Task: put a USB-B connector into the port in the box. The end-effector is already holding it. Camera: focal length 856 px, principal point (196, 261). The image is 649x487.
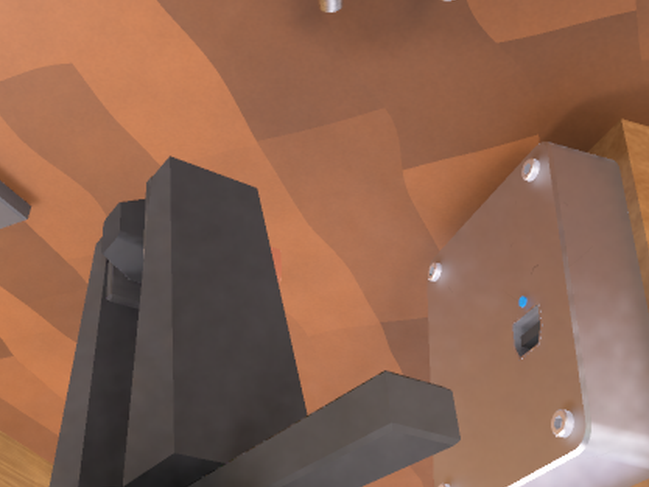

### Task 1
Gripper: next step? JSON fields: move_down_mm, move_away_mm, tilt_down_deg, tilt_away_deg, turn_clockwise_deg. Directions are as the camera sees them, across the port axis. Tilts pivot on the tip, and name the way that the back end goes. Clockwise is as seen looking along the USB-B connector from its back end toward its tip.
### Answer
{"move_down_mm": -1.5, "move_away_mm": -2.2, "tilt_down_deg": 3, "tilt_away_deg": 16, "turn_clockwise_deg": 2}
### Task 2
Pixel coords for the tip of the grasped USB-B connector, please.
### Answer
(269, 278)
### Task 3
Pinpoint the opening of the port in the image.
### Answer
(527, 332)
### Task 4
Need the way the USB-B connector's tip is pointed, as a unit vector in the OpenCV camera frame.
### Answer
[0.87, 0.27, 0.42]
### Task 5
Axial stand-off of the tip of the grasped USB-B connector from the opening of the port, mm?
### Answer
48.2 mm
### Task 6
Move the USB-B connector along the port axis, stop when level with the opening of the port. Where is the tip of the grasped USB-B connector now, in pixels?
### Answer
(518, 339)
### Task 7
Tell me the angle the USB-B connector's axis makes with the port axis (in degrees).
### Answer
16.8°
